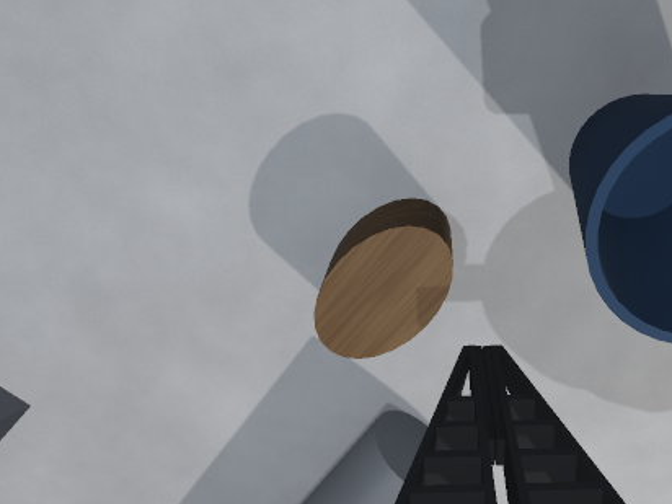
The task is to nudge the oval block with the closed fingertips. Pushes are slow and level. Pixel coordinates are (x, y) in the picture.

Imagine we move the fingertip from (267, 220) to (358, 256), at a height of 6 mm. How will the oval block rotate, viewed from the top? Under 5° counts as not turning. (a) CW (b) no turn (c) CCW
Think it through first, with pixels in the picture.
In the picture, it goes mostly right.
The center of mass is at (385, 276). Projected to the push's height, it's at (387, 267).
The push's line passes through the center of mass.
Pushing right, through the center of mass, slides it with almost no turn.
Answer: b
